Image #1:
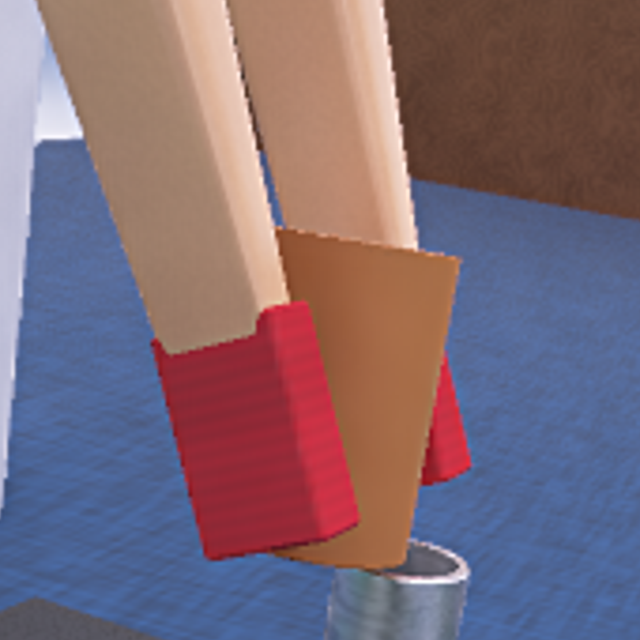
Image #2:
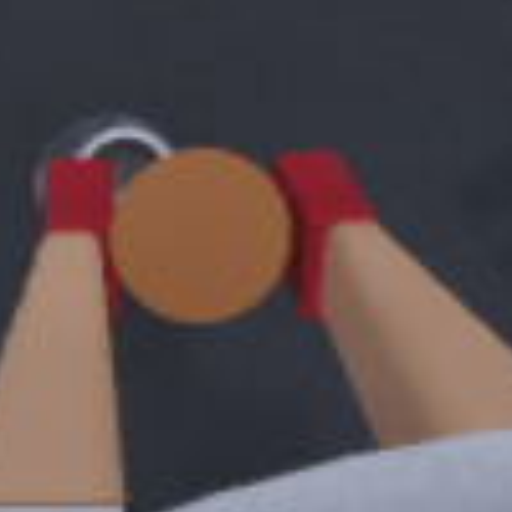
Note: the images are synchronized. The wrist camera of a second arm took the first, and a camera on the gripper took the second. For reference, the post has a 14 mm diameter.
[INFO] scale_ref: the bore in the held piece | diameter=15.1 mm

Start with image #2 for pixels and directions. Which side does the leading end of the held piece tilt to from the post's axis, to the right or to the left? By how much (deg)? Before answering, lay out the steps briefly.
Leading end at [199, 224]
30 mm back along its center line: [200, 235]
If it were straight, that would be at [234, 225]
The difference has a component of 34.3 px to the left
At about 9.34 px/mm, that's 34.3 / 9.34 = 3.7 mm
Its tail end leans asin(3.7 / 30) = 7° that way, so its leading end points to the right
So: Right, 7°
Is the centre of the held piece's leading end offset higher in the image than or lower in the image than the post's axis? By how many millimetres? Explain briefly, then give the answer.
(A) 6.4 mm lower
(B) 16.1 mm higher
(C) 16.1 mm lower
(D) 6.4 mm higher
Leading end at [199, 224], post at [125, 178]
Gap along the axis ≈ 1.7 mm
Pushed straight on, it lands at [198, 224]
Its miss has a component of 47.2 px toward the bottom of the picture
Scale that way ≈ 7.37 px/mm
Offset = 47.2 / 7.37 = 6.4 mm
So: A
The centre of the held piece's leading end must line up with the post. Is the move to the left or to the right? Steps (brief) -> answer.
Leading end at [199, 224], post at [125, 178]
Gap along the axis ≈ 1.7 mm
Pushed straight on, it lands at [198, 224]
Its miss has a component of 72.4 px to the right
Scale that way ≈ 7.55 px/mm
Offset = 72.4 / 7.55 = 9.6 mm
So: Left
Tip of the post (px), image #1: [404, 557]
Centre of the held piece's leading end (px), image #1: [311, 546]
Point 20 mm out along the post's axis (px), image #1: [436, 371]
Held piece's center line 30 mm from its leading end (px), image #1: [363, 248]
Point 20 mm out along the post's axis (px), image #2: [136, 173]
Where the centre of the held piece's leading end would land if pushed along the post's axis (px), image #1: [309, 561]
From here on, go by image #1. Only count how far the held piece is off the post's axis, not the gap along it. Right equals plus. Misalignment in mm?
-9.5 mm
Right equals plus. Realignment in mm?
9.5 mm
